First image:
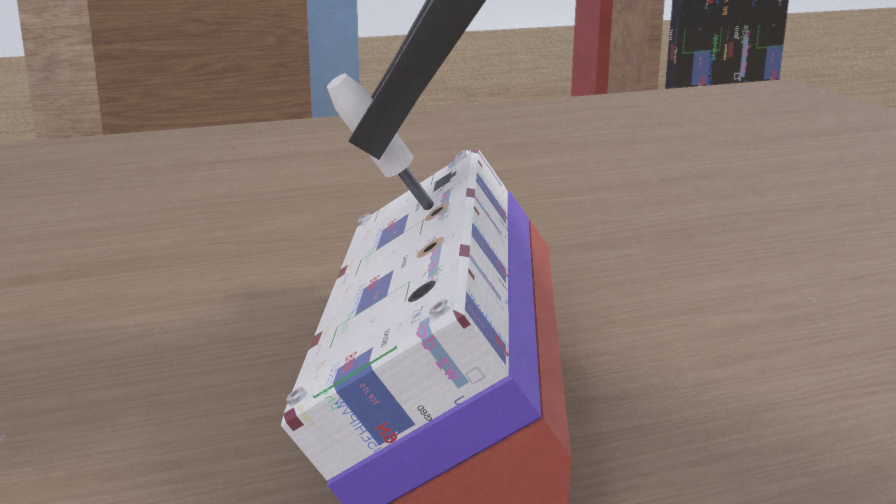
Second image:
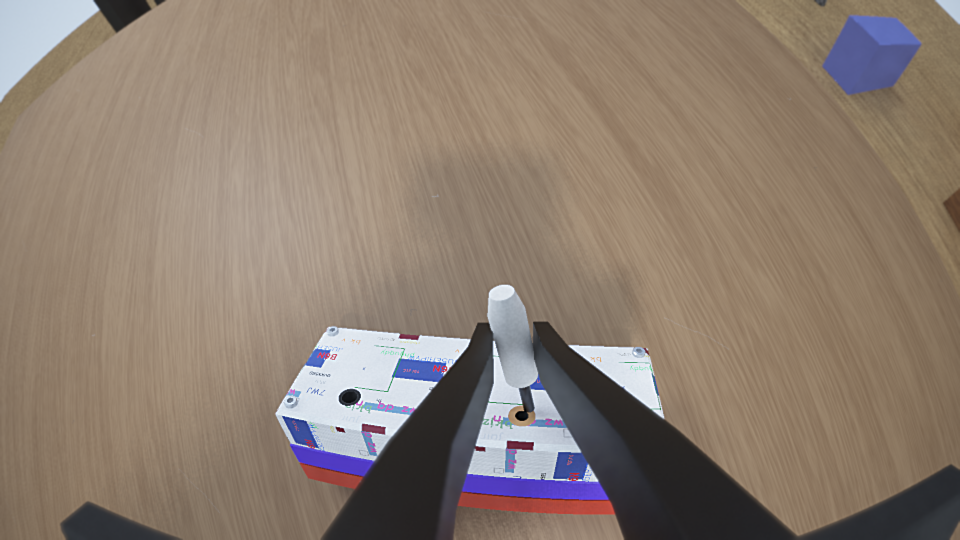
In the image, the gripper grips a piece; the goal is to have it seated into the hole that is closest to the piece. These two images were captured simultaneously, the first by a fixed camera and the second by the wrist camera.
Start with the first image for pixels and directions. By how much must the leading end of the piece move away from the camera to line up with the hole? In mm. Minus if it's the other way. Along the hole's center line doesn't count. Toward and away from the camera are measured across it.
-2.8

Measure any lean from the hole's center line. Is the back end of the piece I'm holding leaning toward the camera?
Yes.

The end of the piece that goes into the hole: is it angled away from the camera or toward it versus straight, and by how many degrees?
Away from the camera, 12°
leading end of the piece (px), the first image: (429, 207)
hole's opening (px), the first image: (437, 211)
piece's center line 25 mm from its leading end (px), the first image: (386, 148)
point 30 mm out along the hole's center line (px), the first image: (382, 135)
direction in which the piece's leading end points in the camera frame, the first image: [0.53, 0.71, 0.46]
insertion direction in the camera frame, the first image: [0.57, 0.78, 0.27]
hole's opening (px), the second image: (521, 415)
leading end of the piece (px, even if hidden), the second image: (529, 409)
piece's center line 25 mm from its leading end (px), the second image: (517, 360)
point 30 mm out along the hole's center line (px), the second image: (526, 353)
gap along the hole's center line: 1.9 mm
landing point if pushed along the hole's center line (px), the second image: (529, 412)
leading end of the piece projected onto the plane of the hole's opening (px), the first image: (433, 211)

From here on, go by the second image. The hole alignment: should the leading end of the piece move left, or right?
left

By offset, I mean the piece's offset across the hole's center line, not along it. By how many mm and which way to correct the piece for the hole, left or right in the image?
2.5 mm left
